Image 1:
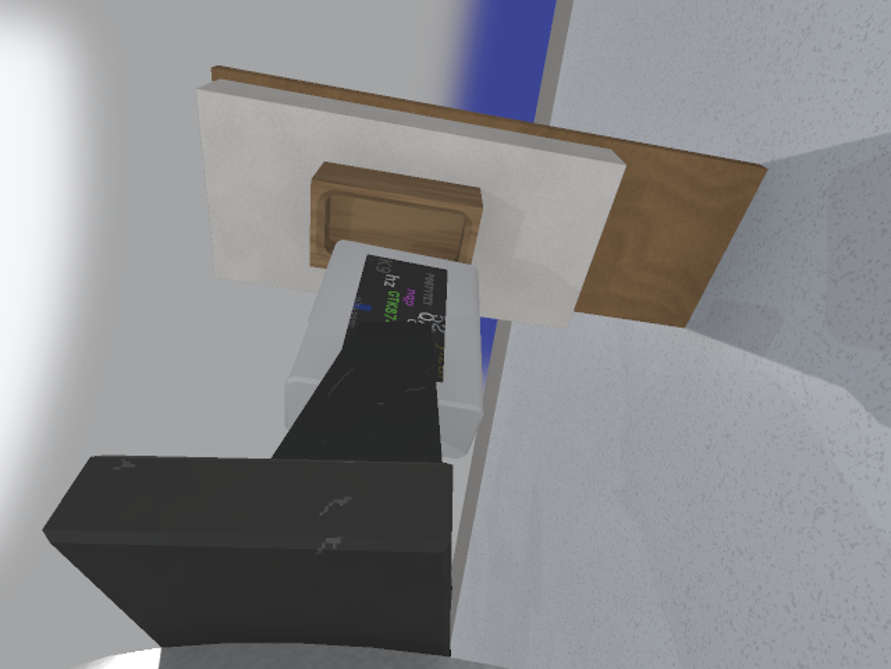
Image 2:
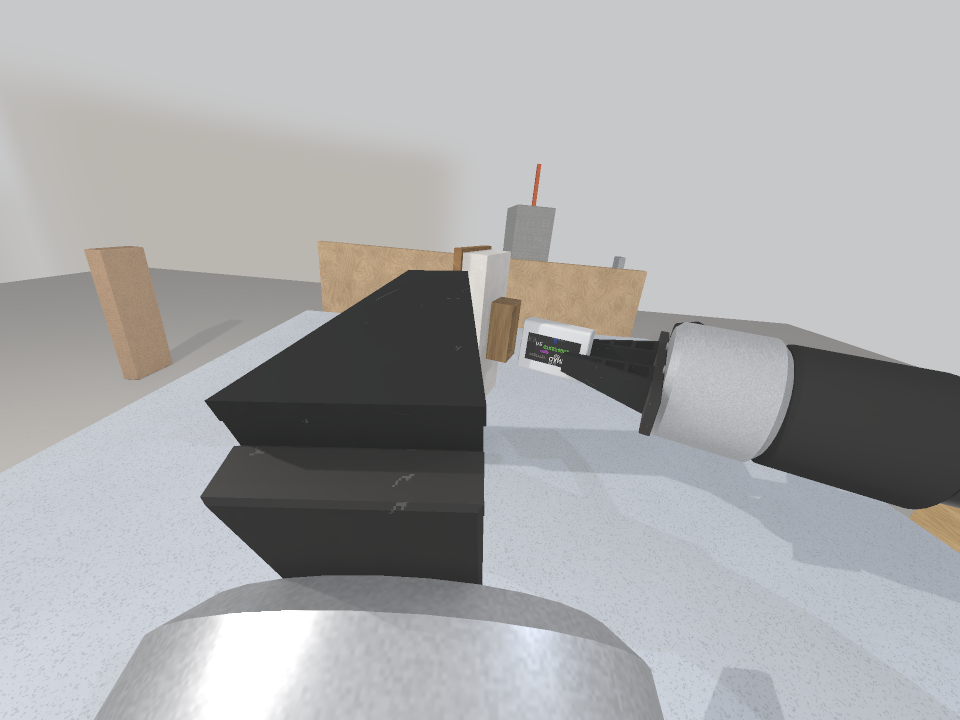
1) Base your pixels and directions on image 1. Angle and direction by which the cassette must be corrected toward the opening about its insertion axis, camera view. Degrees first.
3° counterclockwise

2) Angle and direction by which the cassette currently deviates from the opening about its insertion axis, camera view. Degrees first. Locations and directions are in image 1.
3° clockwise

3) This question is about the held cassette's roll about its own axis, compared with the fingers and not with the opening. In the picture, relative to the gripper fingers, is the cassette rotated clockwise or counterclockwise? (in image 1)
It's rotated clockwise.

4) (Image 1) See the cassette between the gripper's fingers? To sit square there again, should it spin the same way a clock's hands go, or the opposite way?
It should spin the opposite way to a clock's hands, by 12°.

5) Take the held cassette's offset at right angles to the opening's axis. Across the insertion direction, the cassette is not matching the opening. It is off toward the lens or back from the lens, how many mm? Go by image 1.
Back from the lens, 5.6 mm.

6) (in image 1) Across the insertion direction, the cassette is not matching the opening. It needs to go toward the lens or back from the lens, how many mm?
Toward the lens, 5.6 mm.

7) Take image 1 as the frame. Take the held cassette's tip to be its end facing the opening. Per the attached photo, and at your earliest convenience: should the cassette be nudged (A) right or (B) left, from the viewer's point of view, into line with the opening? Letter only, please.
B

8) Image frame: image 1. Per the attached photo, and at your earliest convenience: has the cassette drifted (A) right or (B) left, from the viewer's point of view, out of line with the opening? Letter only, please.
A

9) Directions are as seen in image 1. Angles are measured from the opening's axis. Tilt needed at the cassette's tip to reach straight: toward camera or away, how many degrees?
Away, 7°

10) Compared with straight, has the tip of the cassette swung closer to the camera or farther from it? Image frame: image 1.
closer

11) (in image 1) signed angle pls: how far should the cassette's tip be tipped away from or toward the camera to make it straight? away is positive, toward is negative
+7°
